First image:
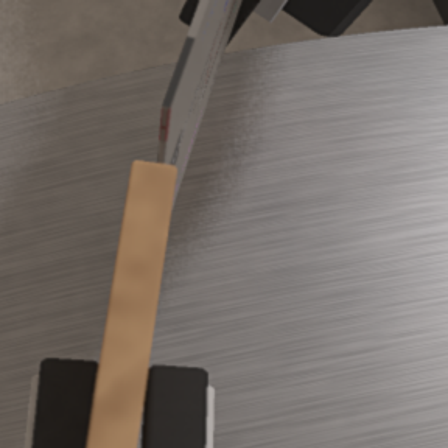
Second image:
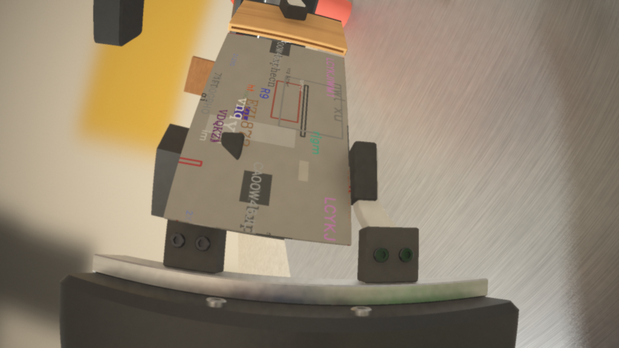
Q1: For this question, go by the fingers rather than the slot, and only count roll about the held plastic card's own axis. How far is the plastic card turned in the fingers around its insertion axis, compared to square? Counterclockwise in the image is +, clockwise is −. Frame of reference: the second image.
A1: -11.2°

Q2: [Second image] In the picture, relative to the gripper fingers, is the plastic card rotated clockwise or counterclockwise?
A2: It's rotated clockwise.

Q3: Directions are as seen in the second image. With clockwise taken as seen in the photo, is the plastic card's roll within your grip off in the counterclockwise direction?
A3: No

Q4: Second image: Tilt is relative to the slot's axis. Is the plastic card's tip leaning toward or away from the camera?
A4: It's leaning toward the camera.

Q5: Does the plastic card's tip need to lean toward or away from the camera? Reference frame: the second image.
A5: It needs to lean away from the camera.

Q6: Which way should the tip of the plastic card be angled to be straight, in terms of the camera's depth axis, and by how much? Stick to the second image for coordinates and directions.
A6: Away from the camera, 8.6°
